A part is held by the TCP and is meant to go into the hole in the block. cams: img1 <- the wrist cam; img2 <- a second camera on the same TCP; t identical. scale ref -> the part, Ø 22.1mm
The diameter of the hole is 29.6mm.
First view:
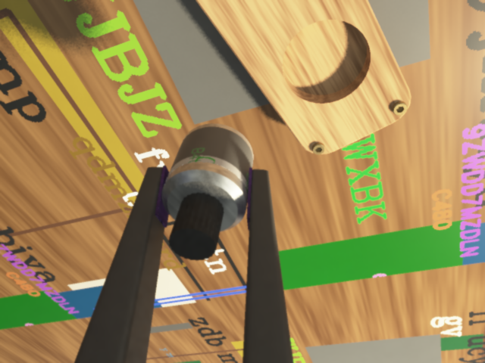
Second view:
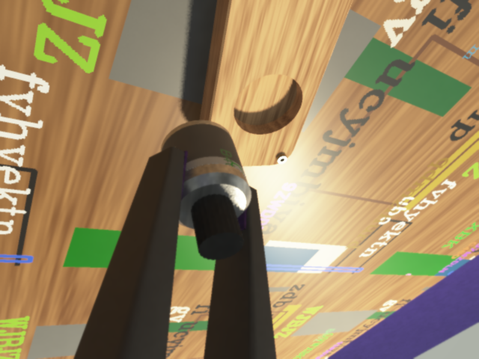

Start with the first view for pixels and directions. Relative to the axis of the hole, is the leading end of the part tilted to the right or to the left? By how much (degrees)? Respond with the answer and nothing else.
right, 2.0°
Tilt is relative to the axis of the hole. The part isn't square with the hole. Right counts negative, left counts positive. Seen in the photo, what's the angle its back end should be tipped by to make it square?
-2.0°
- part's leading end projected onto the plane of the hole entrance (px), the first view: (228,102)
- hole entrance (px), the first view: (325,64)
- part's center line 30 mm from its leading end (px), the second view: (215,222)
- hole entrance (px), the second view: (268,106)
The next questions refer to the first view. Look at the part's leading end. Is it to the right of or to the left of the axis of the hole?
left
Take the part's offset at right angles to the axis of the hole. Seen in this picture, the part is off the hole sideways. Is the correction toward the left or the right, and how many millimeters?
Toward the right, 34.6 mm
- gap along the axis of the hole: 31.9 mm
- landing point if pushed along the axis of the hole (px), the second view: (181,88)
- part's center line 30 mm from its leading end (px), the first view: (198,221)
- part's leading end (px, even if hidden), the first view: (218,151)
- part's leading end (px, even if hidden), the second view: (196,145)
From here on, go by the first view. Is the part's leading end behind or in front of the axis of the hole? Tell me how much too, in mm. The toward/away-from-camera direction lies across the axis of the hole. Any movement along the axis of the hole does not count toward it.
behind, 13.6 mm
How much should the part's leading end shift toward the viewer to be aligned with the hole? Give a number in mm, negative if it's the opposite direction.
13.6
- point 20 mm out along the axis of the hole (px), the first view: (332,91)
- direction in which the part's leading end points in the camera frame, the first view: [0.10, -0.63, 0.77]
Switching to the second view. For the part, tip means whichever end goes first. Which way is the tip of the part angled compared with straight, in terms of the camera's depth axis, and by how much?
Away from the camera, 2.0°
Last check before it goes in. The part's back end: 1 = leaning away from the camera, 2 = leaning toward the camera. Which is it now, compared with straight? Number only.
2
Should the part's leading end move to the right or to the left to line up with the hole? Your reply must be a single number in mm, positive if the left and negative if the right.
-28.6
